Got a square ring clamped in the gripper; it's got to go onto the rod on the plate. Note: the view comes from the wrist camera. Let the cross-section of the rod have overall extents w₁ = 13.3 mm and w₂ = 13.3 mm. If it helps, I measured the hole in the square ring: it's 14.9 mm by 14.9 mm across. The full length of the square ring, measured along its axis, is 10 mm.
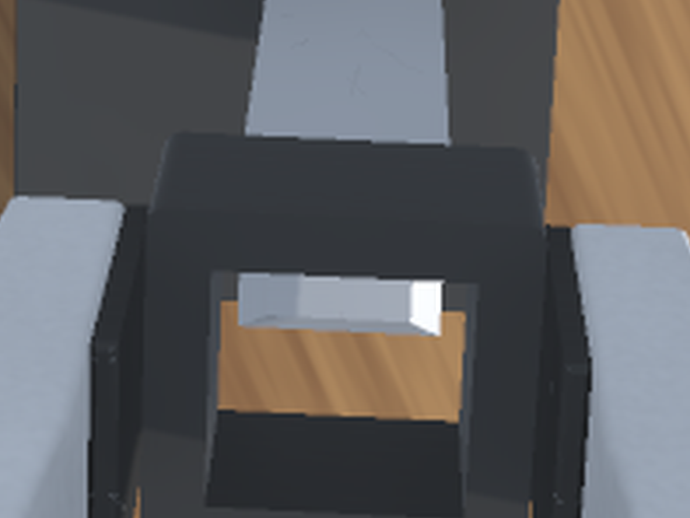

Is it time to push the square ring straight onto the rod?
Yes. It's lined up and straight, so slide it straight on.
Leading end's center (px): (343, 306)
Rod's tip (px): (341, 253)
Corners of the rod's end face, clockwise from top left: (272, 183), (417, 190), (410, 322), (267, 315)
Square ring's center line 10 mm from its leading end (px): (339, 395)
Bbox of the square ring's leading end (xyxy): [157, 128, 537, 477]
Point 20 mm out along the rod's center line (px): (333, 425)
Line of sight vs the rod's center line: 27.6°
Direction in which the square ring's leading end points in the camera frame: [0.02, -0.24, 0.97]
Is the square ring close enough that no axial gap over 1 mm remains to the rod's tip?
No
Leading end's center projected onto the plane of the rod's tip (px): (346, 247)
